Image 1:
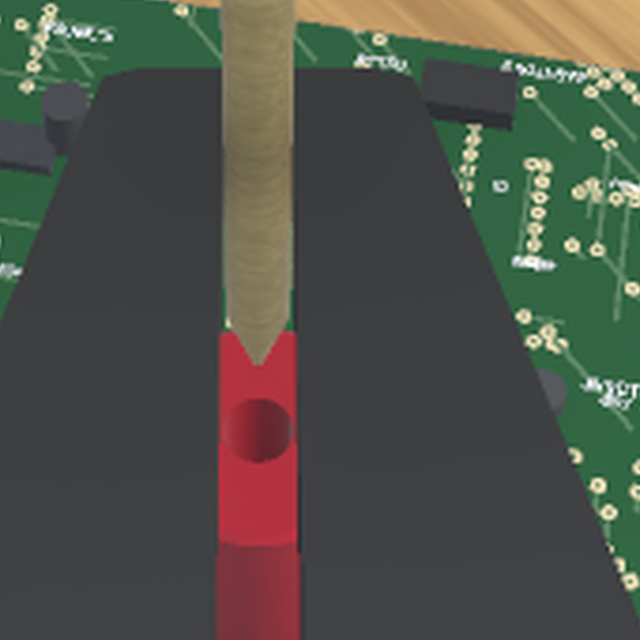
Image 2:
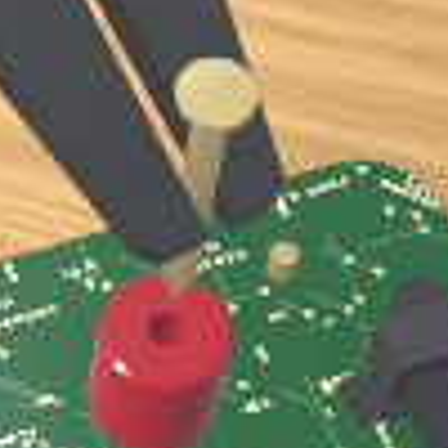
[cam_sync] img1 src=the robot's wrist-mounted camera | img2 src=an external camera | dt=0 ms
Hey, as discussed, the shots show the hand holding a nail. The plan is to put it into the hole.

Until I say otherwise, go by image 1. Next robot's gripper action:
It's lined up and straight, so guide it straight in.
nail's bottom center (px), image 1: (257, 361)
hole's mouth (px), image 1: (258, 430)
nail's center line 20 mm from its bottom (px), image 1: (257, 158)
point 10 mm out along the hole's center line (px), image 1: (257, 339)
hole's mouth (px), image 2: (166, 329)
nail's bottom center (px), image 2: (174, 294)
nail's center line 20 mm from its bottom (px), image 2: (195, 195)
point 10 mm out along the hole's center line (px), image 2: (176, 281)
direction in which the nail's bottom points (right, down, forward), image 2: [-0.05, 0.51, 0.86]
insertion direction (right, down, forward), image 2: [-0.06, 0.51, 0.86]
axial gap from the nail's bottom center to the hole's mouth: 7.4 mm
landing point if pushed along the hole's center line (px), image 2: (167, 330)
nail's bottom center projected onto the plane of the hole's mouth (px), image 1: (258, 427)
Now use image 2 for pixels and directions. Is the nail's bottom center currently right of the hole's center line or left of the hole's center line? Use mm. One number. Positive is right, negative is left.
0.1
